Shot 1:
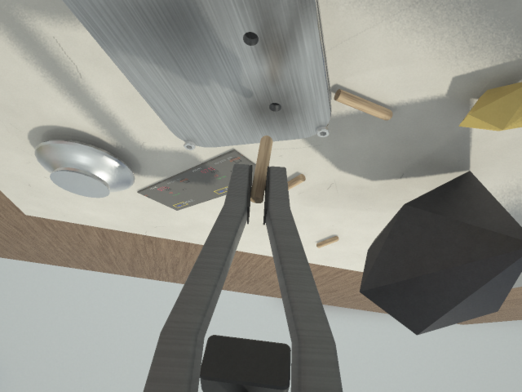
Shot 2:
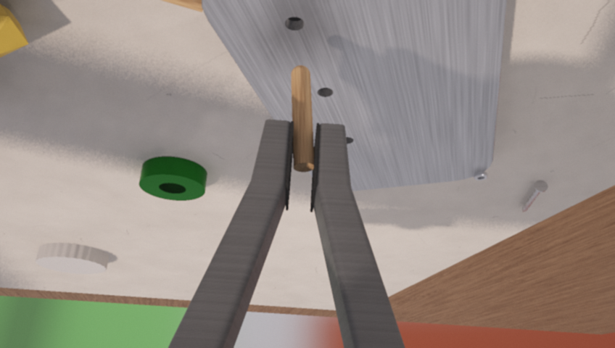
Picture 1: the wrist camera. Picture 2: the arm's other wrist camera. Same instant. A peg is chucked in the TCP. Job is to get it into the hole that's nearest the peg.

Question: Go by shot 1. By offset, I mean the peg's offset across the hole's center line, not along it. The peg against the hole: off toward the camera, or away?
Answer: away

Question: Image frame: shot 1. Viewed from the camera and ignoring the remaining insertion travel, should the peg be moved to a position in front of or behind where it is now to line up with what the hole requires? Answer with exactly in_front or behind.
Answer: in_front

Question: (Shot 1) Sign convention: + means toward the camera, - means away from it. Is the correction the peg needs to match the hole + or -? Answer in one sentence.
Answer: The correction is +.

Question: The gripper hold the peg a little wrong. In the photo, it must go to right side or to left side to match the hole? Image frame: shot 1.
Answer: Right side

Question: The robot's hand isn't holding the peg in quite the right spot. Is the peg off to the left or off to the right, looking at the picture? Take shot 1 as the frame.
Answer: It's off to the left.

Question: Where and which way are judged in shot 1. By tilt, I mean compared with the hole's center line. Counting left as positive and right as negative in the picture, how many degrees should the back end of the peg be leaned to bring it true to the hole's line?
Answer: -3.1°

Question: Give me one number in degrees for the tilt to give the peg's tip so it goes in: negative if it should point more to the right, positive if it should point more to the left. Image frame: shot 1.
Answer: +3.1°

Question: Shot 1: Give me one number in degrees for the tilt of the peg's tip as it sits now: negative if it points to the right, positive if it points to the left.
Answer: -3.1°
